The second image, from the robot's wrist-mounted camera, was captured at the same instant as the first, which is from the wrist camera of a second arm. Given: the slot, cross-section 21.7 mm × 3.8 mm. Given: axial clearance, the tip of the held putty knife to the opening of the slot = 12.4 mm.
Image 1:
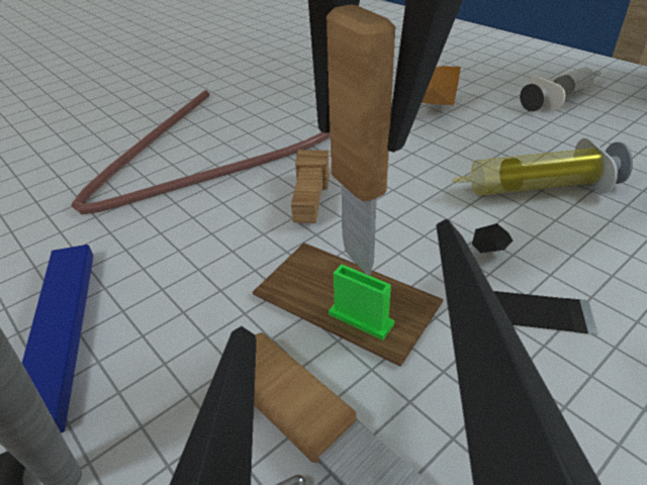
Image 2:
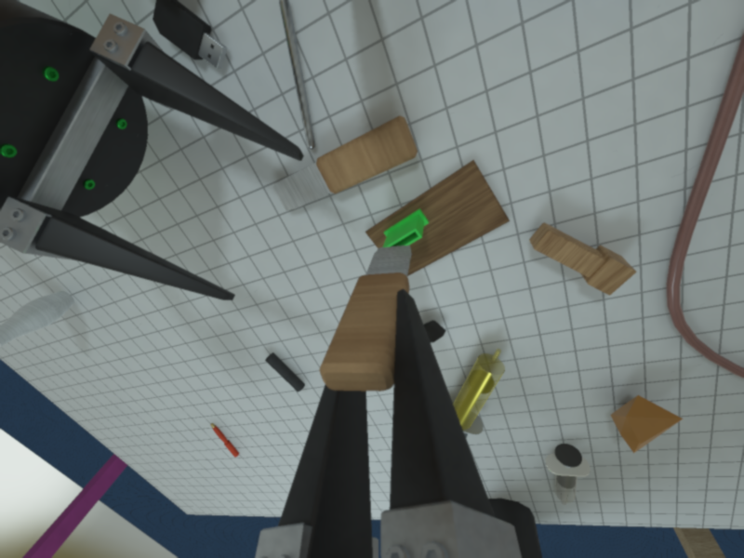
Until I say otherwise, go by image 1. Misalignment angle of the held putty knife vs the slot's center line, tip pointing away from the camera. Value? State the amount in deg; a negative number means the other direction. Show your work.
If it were straight, the held putty knife would be seen about 48° from end-on
It's seen about 48° from end-on
Its rear end leans 48 - 48 = 0°
Final answer: 0
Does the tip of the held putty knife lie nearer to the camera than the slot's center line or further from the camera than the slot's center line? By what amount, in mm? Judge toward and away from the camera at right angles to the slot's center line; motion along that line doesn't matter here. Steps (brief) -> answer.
Image 1: tip at [357, 262], slot at [361, 278]
Image 2: tip at [394, 247], slot at [401, 243]
Let g be the gap along the axis, d the offset away from image 1's camera, and s the offset to the right in image 1
s ≈ -1.9 mm
In image 1 it looks 6.3 mm out along the axis: 0.72 g + 0.7 d = 6.3
In image 2 it looks -3.2 mm across the axis (right is positive): 0.98 d - 0.19 s = -3.2
Solving: g = 12.3 mm, d = -3.6 mm
Final answer: 3.6 mm nearer
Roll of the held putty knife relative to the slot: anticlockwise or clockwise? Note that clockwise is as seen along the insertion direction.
Clockwise
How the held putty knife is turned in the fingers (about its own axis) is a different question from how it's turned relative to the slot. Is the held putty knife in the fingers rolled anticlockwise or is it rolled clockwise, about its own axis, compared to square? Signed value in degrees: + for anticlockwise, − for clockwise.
-27
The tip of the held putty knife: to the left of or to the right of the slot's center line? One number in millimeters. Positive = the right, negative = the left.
-1.9
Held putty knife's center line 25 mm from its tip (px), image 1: [357, 213]
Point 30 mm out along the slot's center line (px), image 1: [362, 223]
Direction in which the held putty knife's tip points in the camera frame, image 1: [0.03, 0.77, 0.64]
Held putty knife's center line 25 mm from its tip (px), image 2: [387, 269]
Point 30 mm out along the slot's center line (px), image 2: [394, 268]
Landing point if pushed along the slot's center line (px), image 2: [397, 238]
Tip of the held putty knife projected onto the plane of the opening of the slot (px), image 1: [357, 284]
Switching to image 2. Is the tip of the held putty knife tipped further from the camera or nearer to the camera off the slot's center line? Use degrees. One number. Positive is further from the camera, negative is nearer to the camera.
0
